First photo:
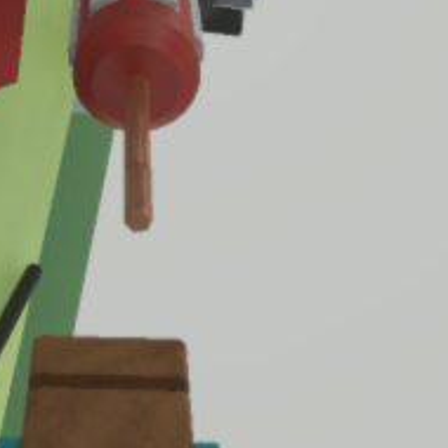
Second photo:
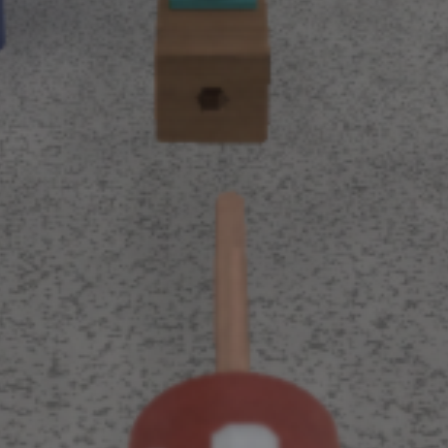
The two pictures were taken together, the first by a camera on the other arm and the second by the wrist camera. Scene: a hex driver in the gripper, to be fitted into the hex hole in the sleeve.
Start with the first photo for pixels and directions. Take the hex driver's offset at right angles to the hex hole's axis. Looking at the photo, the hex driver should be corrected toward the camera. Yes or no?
No

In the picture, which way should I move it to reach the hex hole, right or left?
left
